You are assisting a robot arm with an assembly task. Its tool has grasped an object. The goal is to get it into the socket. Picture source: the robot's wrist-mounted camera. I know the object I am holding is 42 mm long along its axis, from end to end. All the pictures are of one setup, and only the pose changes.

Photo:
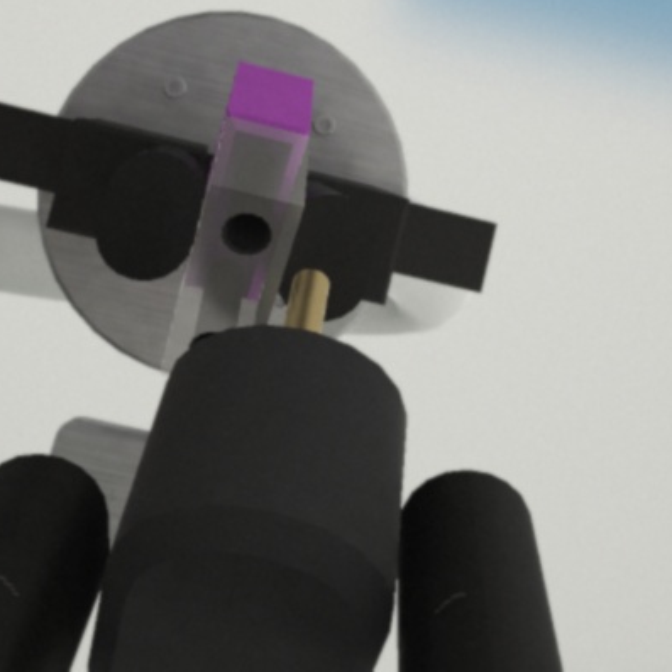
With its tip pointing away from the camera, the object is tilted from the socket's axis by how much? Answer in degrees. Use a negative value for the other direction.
-5
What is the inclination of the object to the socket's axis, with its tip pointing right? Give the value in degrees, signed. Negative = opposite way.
5
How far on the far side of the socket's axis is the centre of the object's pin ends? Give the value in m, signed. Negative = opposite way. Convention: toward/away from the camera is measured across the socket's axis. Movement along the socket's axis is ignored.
0.0018
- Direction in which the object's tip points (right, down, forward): [0.09, -0.49, 0.87]

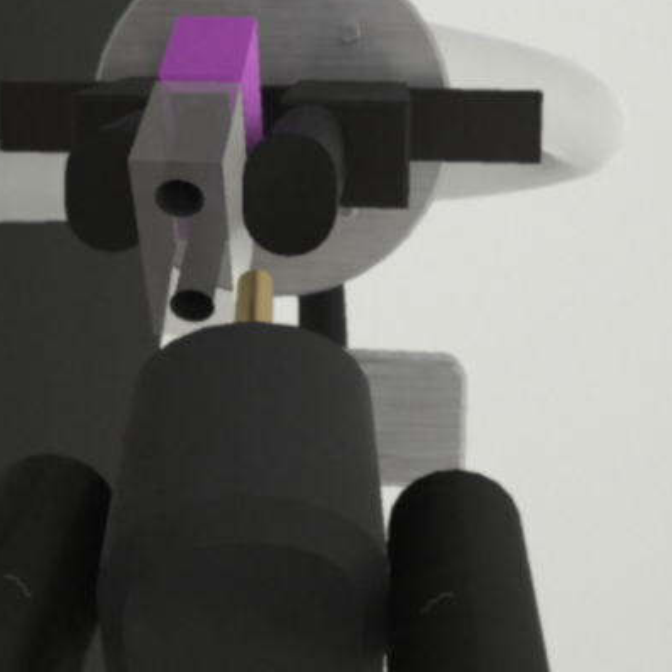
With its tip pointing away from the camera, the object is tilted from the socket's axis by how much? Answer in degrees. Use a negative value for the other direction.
6
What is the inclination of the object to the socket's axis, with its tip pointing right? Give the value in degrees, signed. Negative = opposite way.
-4
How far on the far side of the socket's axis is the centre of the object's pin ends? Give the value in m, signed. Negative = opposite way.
0.0027
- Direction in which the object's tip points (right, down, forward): [-0.07, -0.47, 0.88]

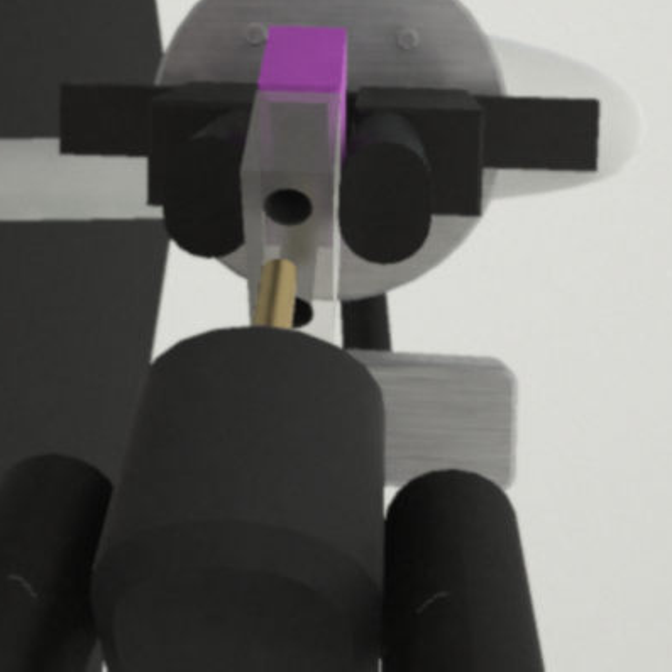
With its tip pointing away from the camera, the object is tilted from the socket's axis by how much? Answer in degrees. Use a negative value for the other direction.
0
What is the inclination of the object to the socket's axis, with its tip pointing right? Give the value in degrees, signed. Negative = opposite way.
0
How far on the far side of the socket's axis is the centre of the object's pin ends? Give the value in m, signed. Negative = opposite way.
0.0000
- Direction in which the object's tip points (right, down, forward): [0.03, -0.54, 0.84]

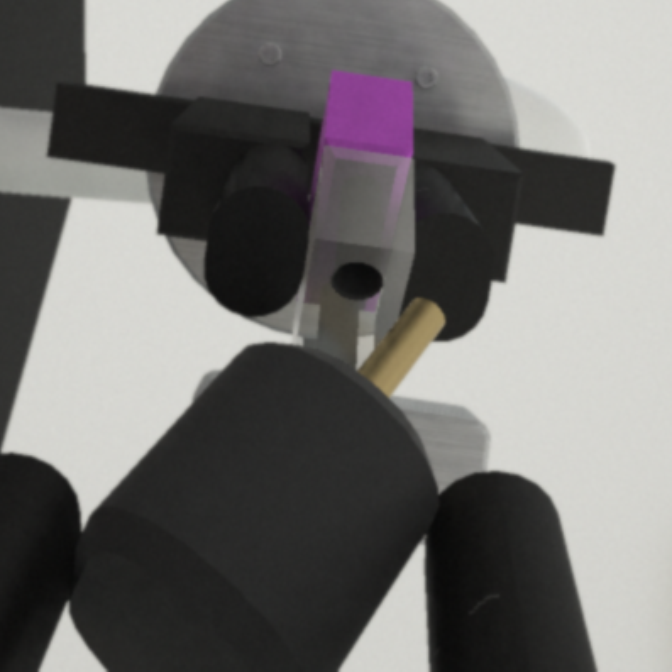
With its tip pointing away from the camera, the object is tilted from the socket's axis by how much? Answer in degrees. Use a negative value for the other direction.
-4
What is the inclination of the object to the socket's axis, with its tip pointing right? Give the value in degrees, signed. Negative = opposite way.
31
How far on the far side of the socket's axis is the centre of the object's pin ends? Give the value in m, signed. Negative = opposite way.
-0.0024
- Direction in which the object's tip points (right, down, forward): [0.55, -0.50, 0.67]
